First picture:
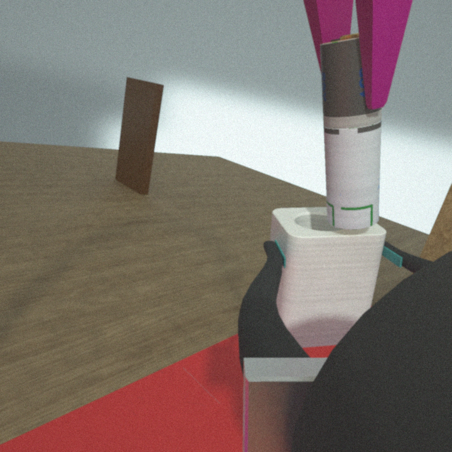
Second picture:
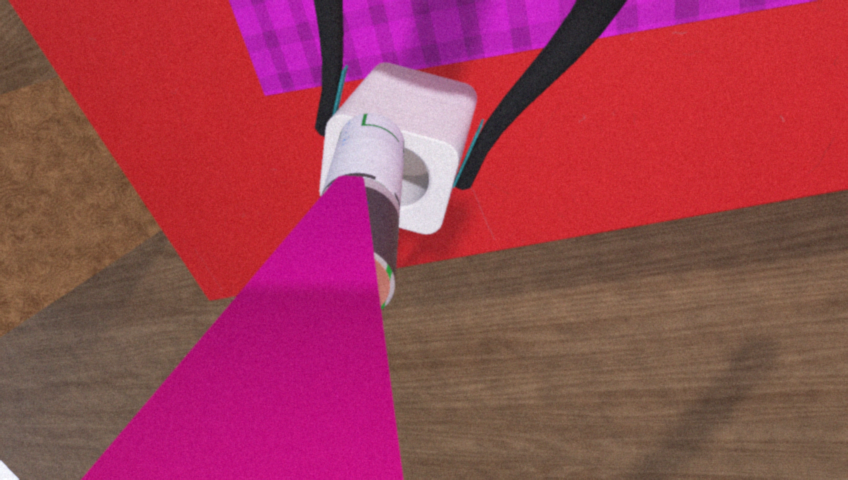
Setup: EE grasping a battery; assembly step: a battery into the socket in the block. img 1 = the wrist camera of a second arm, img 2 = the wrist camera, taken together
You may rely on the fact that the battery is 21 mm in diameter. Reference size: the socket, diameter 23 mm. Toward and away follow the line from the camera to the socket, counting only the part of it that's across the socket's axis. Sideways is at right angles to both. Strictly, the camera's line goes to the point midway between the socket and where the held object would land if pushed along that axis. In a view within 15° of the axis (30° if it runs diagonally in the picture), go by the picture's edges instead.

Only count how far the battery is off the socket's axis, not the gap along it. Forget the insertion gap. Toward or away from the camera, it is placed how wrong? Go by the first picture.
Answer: Too much toward the camera

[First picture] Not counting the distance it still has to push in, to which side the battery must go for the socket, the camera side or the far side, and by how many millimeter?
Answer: To the far side, 8.1 mm.

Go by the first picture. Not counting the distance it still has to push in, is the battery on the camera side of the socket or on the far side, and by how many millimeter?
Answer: On the camera side, 8.1 mm.

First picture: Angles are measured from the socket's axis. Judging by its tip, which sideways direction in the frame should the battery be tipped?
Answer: Left

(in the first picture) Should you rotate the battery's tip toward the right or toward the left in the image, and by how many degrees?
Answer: Toward the left, 9°

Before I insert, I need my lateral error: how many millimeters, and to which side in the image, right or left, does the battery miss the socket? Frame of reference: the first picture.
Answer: 13.9 mm, right

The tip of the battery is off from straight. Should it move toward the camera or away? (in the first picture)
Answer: toward
